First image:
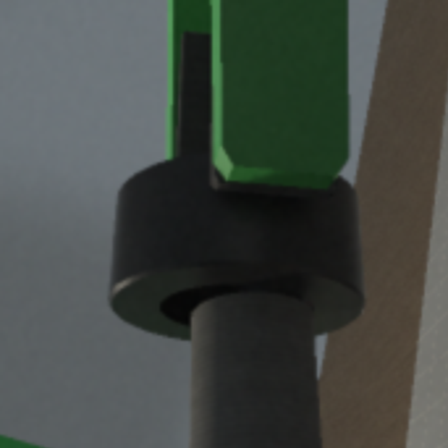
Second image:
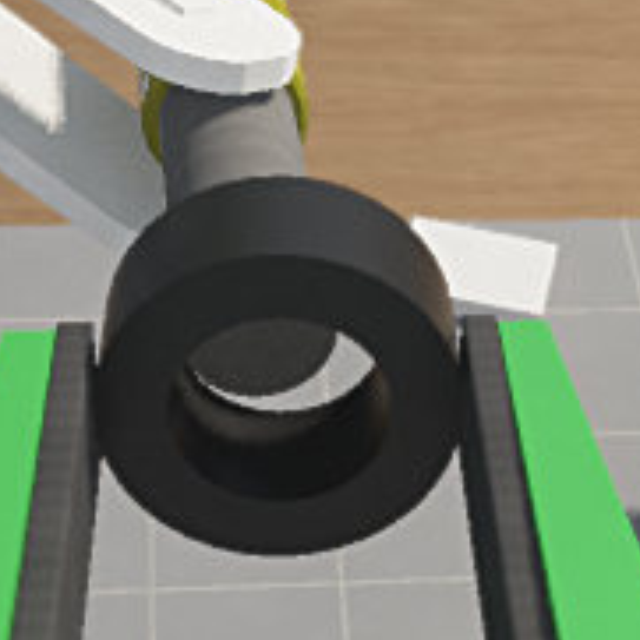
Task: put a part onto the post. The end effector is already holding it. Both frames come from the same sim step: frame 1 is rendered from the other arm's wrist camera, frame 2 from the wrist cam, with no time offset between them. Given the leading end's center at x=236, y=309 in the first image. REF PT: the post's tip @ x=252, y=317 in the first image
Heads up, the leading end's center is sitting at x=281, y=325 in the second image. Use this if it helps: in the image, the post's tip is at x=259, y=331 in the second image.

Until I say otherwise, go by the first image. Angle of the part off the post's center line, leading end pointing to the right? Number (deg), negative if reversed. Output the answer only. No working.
-1
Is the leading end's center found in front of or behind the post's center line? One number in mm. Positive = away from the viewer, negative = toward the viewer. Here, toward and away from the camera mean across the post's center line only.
1.1
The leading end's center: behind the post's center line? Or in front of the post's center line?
behind
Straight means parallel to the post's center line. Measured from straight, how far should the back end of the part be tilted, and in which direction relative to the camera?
6°, away from the camera
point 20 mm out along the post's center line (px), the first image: x=248, y=128
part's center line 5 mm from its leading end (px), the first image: x=237, y=256
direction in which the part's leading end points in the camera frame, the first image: [-0.01, 0.86, -0.50]
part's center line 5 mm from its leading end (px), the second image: x=280, y=368
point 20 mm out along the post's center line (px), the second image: x=288, y=518
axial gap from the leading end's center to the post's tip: 1.2 mm
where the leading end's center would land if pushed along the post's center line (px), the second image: x=279, y=315
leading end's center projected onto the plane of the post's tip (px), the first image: x=236, y=322
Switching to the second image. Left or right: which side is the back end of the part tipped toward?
Left
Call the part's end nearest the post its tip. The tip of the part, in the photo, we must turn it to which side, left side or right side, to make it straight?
left
